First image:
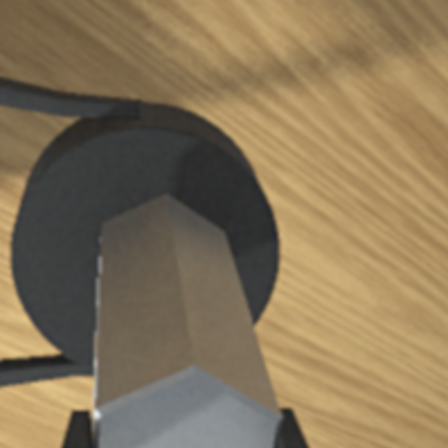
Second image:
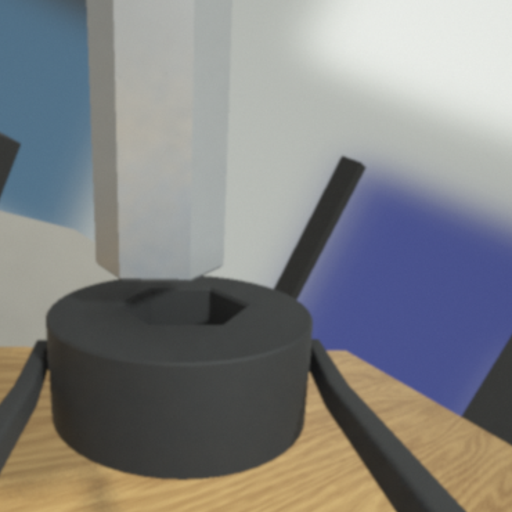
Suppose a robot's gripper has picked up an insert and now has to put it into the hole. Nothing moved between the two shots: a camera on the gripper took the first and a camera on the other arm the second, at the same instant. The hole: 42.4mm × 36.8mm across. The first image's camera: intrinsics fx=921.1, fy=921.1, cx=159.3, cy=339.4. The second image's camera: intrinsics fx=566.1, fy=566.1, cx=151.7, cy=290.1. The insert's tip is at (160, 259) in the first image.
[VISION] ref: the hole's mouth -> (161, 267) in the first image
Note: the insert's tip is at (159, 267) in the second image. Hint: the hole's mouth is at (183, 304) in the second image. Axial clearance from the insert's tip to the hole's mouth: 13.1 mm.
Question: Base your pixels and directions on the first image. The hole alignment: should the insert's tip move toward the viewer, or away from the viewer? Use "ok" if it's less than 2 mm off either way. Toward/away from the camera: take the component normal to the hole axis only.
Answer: Away
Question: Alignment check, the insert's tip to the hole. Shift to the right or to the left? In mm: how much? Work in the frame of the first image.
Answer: 0 mm
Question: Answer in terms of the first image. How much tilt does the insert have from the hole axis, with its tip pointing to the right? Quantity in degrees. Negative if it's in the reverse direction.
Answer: 0.0
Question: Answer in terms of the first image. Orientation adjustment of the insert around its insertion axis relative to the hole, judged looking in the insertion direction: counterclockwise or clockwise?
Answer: counterclockwise
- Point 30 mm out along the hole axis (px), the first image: (165, 307)
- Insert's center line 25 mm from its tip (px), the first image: (164, 293)
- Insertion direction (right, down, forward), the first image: [-0.04, -0.45, 0.89]
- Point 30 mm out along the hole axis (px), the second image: (184, 214)
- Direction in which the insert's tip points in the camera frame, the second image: [0.01, 0.96, 0.29]
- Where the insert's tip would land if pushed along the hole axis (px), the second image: (159, 305)
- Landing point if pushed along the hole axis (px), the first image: (158, 243)
